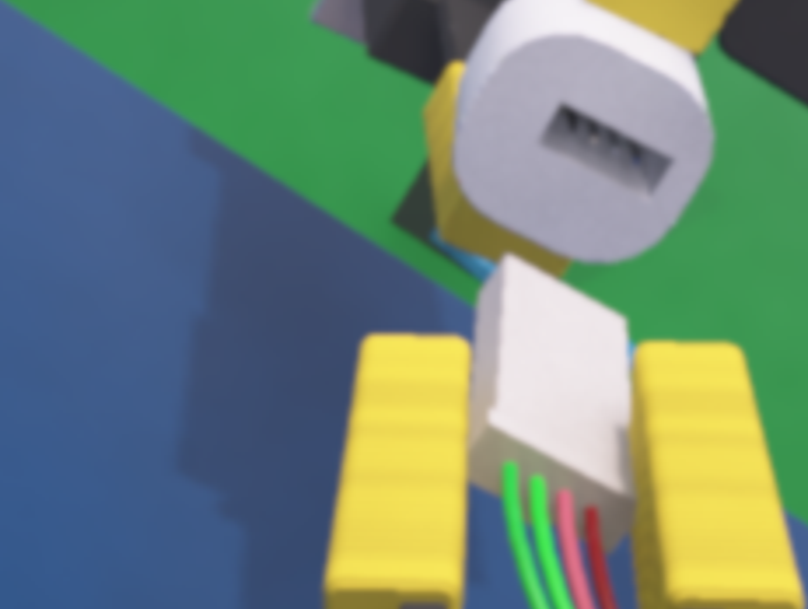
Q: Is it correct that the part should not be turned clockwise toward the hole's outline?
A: Yes
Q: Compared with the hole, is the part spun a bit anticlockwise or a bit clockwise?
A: clockwise
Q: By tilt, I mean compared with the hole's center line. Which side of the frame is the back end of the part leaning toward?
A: Left
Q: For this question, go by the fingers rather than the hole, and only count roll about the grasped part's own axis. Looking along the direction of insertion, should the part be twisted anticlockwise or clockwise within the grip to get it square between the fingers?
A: anticlockwise
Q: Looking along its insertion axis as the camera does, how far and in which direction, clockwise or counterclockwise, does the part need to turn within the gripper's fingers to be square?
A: It needs to turn 30° counterclockwise in the fingers.
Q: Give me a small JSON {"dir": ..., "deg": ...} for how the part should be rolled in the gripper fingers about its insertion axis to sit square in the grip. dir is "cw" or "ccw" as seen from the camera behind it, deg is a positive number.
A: {"dir": "ccw", "deg": 30}
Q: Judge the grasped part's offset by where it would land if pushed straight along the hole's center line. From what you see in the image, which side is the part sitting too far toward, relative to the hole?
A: The left
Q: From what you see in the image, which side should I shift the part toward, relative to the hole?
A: The right
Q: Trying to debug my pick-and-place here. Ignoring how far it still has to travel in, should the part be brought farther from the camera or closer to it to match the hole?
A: Closer
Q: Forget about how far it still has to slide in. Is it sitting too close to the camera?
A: No
